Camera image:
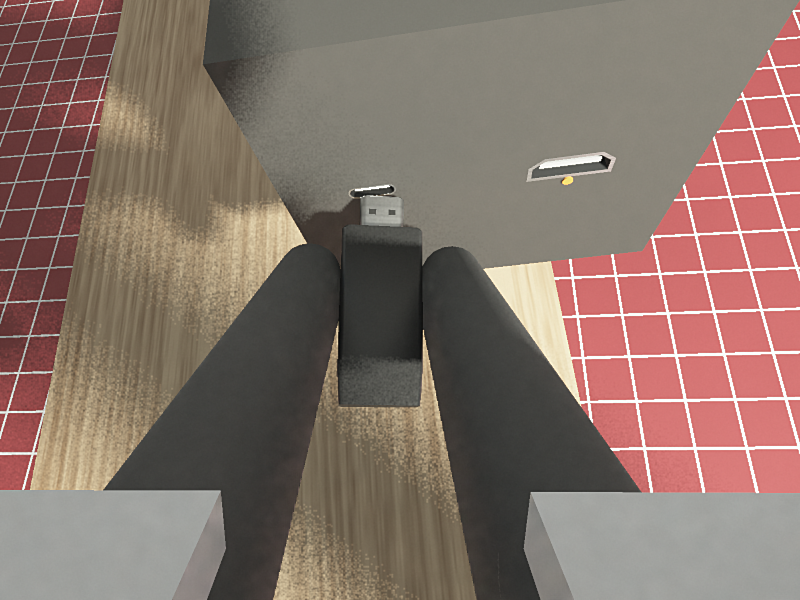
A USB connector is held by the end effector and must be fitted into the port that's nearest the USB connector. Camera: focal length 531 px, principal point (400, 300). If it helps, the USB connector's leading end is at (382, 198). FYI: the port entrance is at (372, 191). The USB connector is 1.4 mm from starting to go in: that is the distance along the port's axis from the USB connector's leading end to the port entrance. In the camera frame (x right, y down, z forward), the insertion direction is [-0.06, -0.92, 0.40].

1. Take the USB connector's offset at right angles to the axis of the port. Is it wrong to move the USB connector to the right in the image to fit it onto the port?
Yes
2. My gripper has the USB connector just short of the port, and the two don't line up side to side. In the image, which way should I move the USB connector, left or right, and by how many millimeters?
Left, 1.8 mm
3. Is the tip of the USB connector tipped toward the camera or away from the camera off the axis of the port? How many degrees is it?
Toward, 9°
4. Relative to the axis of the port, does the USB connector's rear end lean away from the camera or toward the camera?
Away
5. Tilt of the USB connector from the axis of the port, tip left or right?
Right
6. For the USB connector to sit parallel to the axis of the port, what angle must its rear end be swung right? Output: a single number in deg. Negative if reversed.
4
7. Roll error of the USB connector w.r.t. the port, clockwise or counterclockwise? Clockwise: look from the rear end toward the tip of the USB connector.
Clockwise
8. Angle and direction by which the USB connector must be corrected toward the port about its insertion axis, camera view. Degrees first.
13° counterclockwise
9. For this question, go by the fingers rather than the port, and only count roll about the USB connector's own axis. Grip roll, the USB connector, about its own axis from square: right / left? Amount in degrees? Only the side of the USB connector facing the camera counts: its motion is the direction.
Right, 4°
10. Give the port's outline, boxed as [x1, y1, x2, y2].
[350, 185, 394, 197]
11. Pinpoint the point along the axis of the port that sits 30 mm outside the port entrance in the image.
(379, 340)
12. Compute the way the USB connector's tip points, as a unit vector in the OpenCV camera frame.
[0.01, -0.97, 0.25]
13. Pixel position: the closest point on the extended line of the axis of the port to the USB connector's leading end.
(372, 197)
